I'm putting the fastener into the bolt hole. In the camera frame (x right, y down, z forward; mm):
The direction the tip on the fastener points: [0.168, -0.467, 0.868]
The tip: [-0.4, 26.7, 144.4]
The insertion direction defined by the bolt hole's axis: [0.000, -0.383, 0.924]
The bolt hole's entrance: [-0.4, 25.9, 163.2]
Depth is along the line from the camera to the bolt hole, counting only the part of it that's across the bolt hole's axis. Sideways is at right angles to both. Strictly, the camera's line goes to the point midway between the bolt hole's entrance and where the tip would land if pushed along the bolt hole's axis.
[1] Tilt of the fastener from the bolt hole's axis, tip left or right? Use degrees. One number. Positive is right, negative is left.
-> 9.6
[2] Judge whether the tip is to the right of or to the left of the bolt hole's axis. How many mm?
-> 0 mm
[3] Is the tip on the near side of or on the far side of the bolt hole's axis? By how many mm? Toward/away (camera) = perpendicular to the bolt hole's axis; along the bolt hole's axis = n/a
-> near side, 6 mm
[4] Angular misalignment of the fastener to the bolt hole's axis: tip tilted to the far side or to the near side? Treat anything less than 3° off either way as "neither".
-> near side
